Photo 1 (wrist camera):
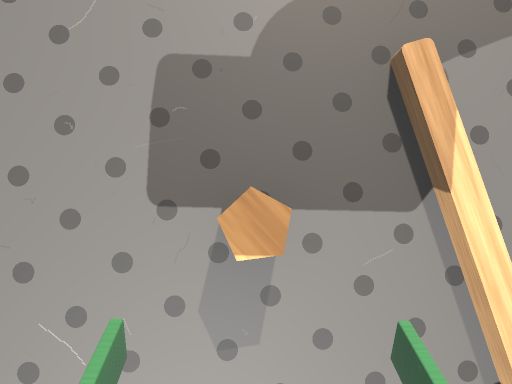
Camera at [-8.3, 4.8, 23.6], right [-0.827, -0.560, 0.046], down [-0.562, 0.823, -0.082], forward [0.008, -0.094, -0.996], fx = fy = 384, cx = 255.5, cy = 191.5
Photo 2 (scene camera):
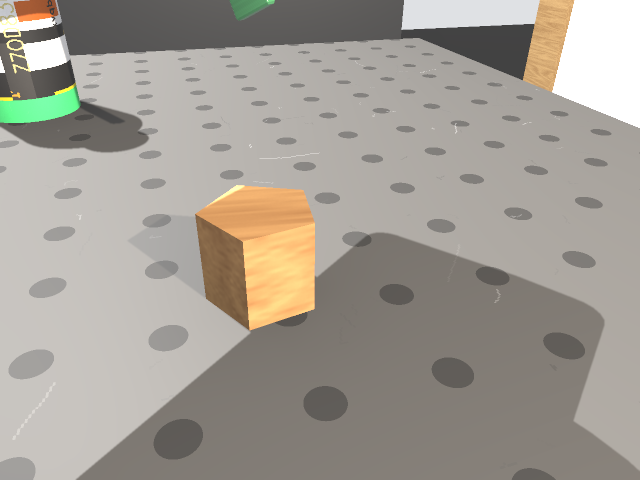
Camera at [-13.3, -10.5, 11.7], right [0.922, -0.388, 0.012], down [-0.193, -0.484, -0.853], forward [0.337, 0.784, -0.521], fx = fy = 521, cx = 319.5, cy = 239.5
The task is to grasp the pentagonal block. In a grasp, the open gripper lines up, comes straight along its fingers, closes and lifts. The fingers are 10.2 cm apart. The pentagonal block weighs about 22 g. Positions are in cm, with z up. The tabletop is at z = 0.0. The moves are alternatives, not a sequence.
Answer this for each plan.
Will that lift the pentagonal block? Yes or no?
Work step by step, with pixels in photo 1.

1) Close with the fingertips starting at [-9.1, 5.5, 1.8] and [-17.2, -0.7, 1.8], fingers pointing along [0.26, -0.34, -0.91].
Open fingertips: [243, 241] and [420, 231]
Their height above the table: 1.8 cm
Way in: a finger hits the pentagonal block at [237, 260].
Answer: No

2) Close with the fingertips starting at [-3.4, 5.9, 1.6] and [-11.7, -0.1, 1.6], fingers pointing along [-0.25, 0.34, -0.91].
Open fingertips: [157, 191] and [333, 186]
Their height above the table: 1.6 cm
Way in: clear.
The fingers overlap it by 1.7 cm from their tips.
They meet a corner or a slope.
That's too steep for friction to hold.
Answer: No
